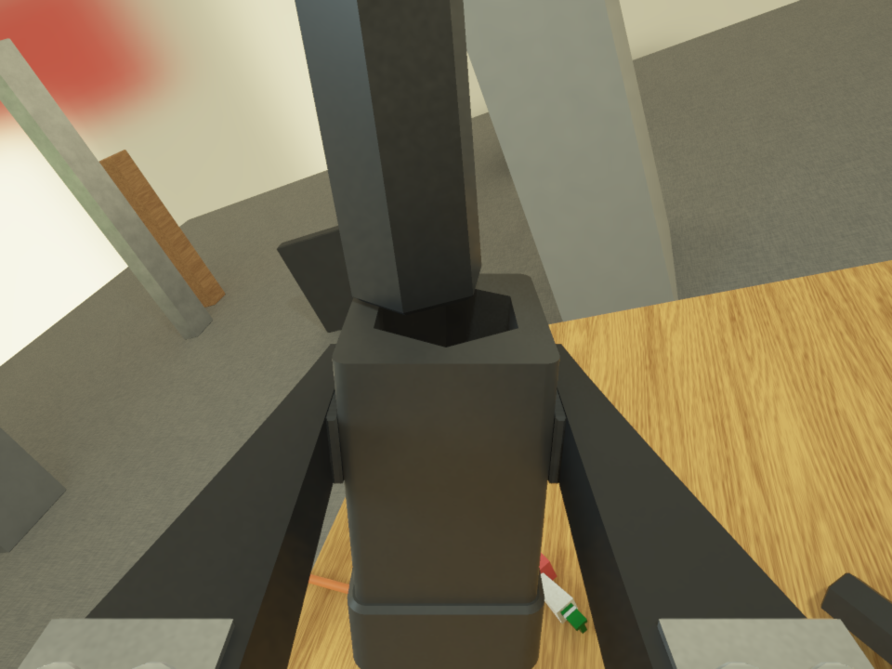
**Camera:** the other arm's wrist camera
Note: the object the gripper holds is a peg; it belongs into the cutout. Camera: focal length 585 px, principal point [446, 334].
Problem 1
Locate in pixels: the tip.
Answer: [419, 286]
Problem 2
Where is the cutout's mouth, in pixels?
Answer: [446, 311]
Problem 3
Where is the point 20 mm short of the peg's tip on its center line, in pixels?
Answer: [405, 175]
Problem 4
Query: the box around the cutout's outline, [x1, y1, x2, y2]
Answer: [374, 284, 517, 345]
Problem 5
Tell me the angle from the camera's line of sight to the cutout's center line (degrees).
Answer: 66
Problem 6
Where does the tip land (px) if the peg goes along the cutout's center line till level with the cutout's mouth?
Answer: [419, 293]
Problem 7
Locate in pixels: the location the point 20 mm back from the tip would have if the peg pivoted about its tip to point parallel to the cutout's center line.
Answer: [417, 173]
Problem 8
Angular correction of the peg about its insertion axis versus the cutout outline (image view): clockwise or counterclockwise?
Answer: counterclockwise
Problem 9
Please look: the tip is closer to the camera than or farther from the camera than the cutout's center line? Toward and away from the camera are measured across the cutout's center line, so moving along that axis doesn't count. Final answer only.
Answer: farther
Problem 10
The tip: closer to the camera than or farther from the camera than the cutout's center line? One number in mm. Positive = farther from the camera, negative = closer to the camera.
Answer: 8.1
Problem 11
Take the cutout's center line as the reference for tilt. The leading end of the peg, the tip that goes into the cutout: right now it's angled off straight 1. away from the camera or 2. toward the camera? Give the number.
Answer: 1
